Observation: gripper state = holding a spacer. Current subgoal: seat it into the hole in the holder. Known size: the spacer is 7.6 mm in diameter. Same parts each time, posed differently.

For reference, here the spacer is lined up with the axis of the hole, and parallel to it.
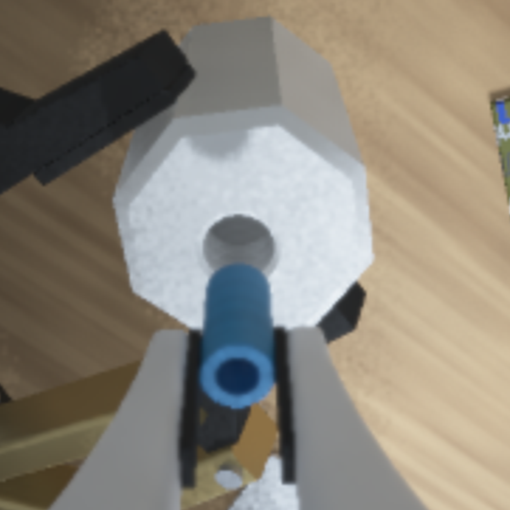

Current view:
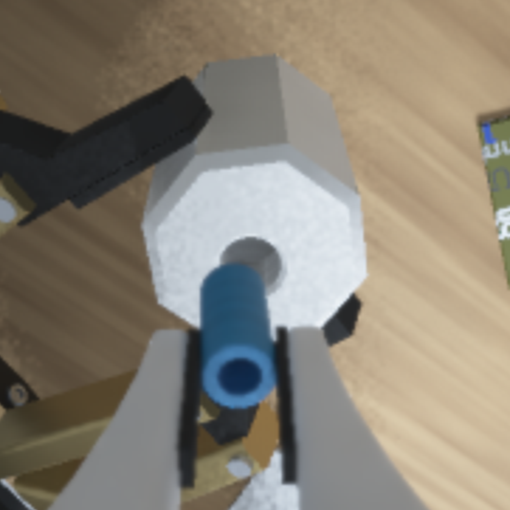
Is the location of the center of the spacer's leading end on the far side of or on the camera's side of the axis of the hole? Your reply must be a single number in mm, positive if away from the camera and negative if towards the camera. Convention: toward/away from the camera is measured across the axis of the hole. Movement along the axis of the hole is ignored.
-10.4
